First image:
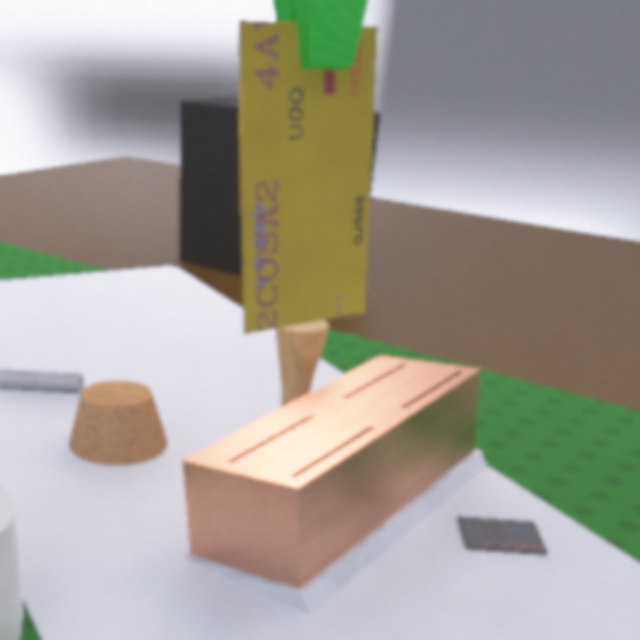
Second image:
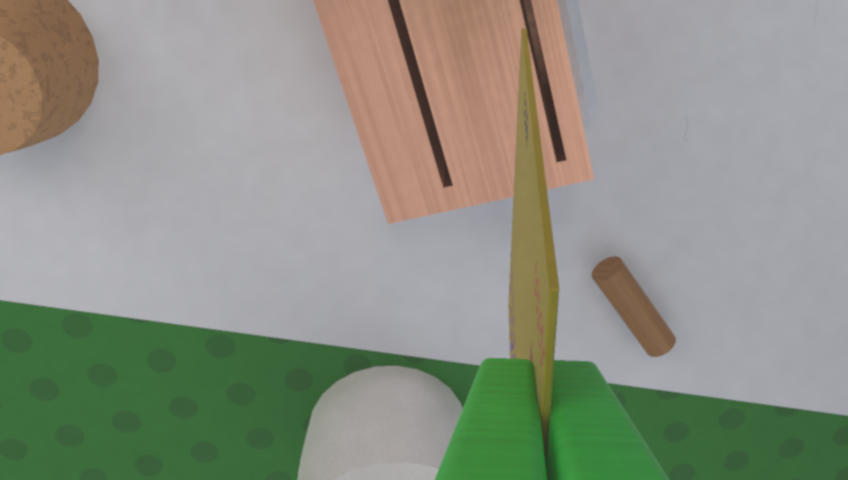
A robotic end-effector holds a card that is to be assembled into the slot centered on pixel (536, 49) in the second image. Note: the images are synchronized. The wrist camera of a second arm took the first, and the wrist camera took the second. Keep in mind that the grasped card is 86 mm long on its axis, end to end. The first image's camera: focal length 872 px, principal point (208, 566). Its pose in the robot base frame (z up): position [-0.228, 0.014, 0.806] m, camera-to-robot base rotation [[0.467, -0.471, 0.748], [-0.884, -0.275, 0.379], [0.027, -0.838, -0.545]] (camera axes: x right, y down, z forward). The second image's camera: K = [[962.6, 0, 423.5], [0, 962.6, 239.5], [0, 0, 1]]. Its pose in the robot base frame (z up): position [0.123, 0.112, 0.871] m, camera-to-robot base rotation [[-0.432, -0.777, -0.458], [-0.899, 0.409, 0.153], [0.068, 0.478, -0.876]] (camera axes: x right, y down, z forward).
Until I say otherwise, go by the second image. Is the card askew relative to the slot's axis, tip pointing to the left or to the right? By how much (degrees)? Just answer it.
0 deg

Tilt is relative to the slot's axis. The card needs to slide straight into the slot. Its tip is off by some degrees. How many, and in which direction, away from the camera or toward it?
3 degrees, away from the camera.

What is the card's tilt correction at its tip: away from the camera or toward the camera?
The tip needs 3° toward the camera.

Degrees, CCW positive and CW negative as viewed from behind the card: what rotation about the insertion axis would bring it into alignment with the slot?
15°

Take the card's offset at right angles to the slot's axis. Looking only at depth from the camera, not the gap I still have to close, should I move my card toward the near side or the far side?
Toward the near side.

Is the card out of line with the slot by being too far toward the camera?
No

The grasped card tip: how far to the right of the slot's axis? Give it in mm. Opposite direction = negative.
-6.7
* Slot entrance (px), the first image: (334, 450)
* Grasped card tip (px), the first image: (306, 322)
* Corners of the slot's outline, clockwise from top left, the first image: (289, 476), (369, 426), (375, 427), (295, 477)
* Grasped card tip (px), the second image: (516, 177)
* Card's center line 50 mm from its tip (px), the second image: (525, 327)
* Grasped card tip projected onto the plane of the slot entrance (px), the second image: (509, 82)
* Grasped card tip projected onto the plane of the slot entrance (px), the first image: (308, 452)

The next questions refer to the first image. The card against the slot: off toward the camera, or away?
toward the camera

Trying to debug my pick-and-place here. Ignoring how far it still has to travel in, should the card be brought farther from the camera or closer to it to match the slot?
Farther
